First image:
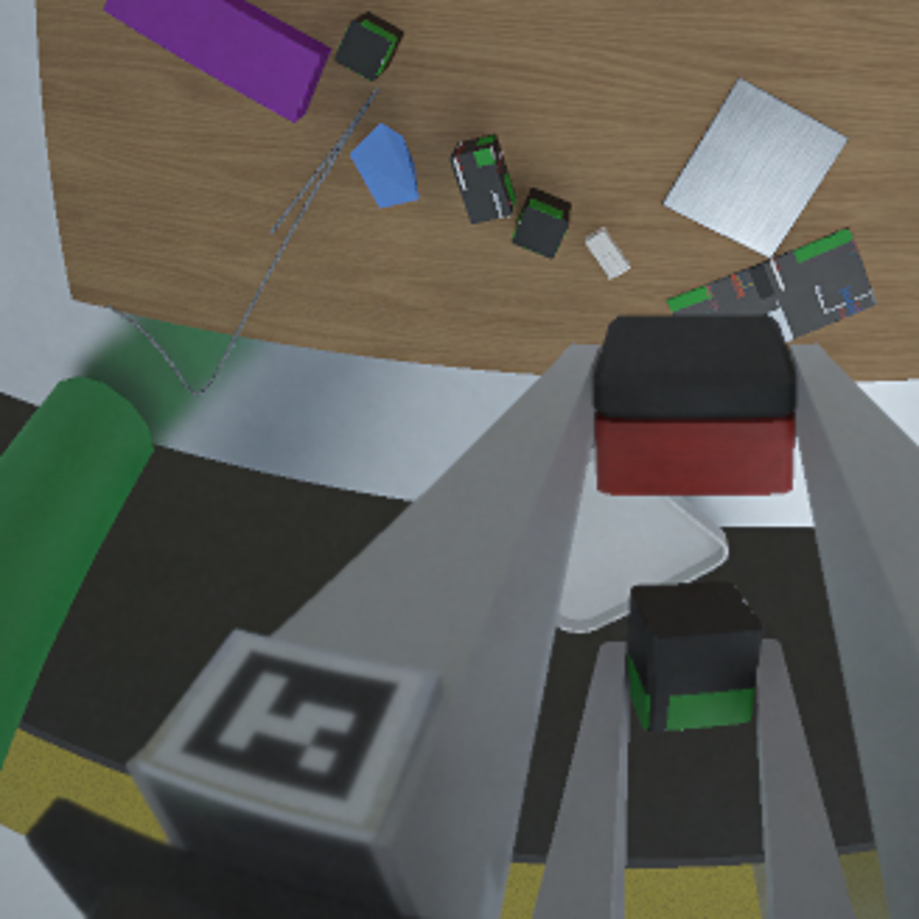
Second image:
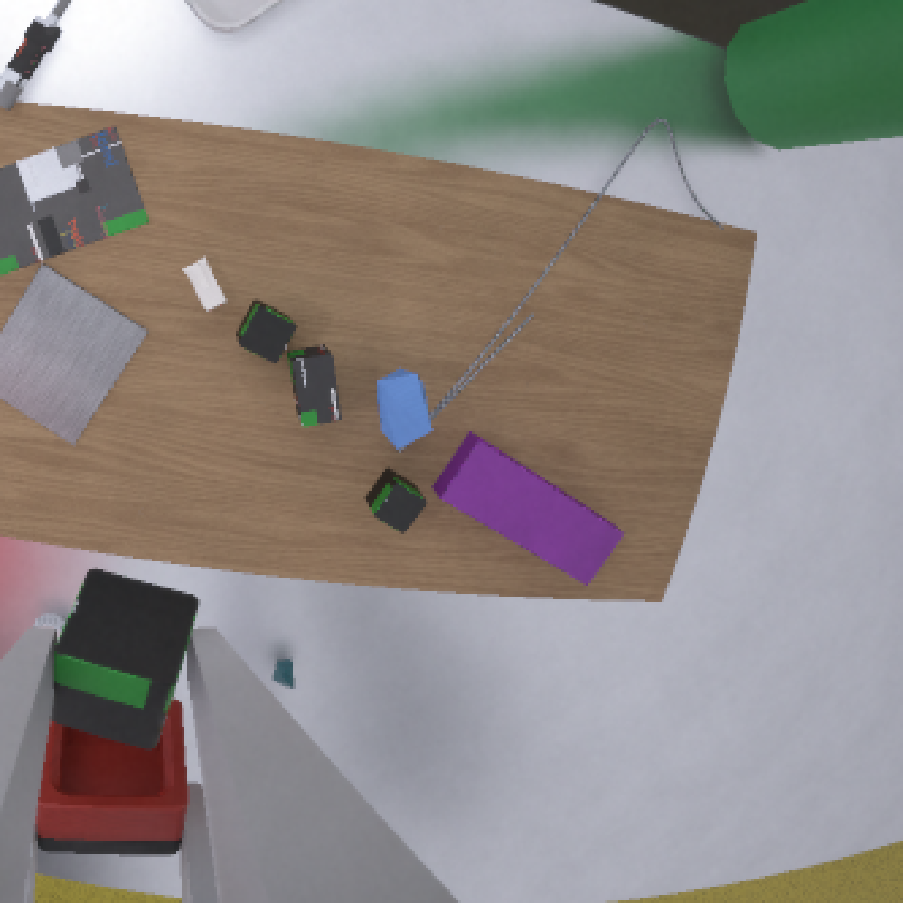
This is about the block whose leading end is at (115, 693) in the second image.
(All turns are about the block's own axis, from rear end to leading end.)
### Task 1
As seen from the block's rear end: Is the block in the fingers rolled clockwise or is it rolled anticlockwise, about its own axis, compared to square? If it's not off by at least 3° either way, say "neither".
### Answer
clockwise

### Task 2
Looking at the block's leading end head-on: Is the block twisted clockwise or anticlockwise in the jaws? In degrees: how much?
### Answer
anticlockwise, 15.4°

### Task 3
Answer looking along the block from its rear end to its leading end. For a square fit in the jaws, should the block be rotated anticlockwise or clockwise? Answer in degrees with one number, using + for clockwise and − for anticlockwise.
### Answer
-15.4
